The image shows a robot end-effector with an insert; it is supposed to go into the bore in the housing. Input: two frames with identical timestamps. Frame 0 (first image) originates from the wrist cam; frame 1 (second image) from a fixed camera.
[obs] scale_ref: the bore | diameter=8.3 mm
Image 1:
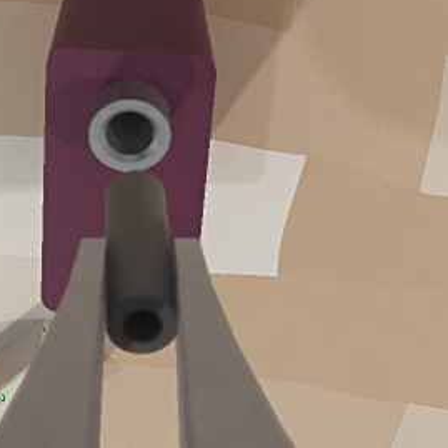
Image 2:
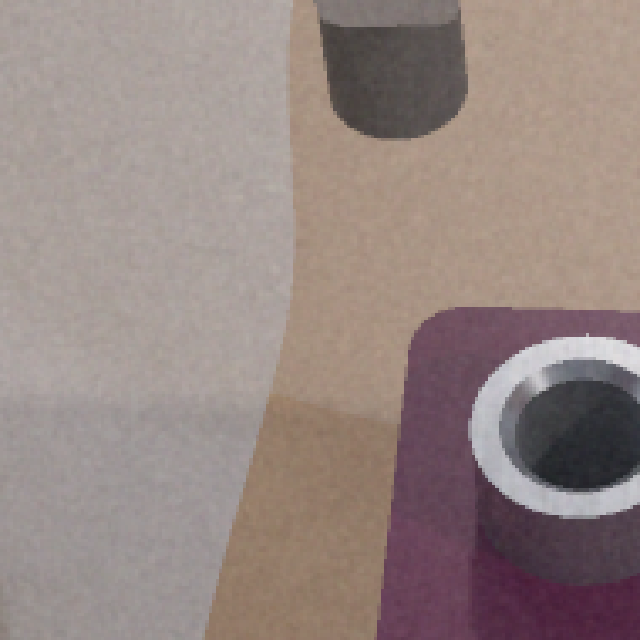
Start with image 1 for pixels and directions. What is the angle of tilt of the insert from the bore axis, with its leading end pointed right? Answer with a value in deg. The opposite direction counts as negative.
-2
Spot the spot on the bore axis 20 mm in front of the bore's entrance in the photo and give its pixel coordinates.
(127, 206)
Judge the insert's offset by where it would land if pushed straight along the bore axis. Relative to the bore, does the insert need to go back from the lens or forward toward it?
Back from the lens, 8.8 mm.
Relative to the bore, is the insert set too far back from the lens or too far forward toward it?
Too far forward toward the lens, 8.8 mm.
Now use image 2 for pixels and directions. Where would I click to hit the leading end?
(398, 88)
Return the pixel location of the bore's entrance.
(581, 425)
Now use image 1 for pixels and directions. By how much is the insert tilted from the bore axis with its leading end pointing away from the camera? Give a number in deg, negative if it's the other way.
0
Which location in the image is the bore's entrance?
(129, 136)
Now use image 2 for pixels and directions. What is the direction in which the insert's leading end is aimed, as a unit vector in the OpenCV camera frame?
[-0.01, 0.60, 0.80]
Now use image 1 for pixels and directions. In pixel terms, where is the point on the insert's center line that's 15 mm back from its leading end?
(139, 271)
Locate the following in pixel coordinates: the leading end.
(135, 195)
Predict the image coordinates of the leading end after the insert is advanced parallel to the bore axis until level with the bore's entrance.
(137, 88)
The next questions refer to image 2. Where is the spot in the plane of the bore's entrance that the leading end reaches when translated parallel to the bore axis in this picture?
(437, 410)
